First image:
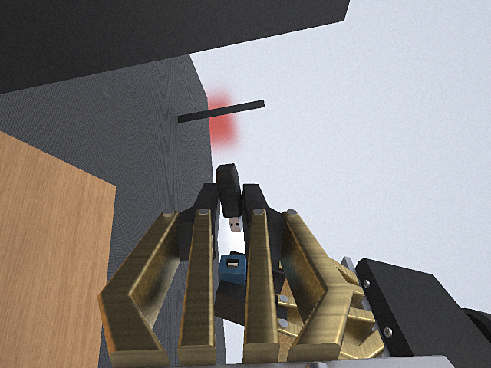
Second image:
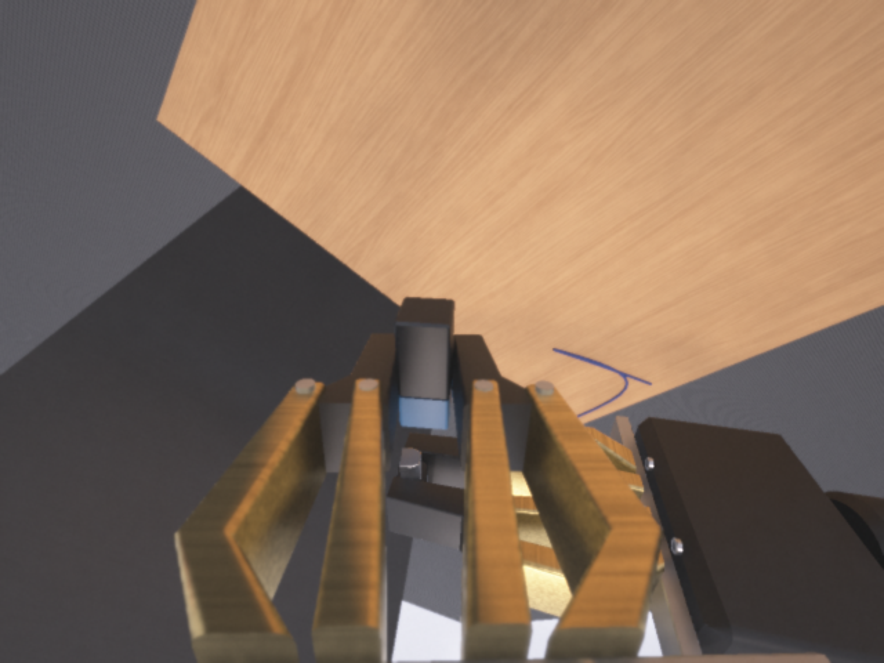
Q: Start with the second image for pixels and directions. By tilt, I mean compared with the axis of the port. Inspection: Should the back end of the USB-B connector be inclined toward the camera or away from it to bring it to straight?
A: The back end should be inclined 8° toward the camera.

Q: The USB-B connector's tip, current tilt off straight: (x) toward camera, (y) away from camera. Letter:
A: x

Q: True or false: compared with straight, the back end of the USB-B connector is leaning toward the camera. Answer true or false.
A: false

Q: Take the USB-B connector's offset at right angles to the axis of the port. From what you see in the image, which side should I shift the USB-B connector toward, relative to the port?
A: The right

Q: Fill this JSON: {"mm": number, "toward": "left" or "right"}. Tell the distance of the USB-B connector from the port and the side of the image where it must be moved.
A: {"mm": 6.8, "toward": "right"}

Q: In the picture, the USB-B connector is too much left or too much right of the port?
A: Too much left

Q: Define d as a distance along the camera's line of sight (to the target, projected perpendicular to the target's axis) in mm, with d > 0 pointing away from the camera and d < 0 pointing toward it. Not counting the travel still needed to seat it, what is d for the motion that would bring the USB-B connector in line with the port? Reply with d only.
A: 1.4

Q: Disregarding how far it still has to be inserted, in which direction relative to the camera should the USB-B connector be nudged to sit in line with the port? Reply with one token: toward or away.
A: away

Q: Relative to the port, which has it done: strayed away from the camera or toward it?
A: toward
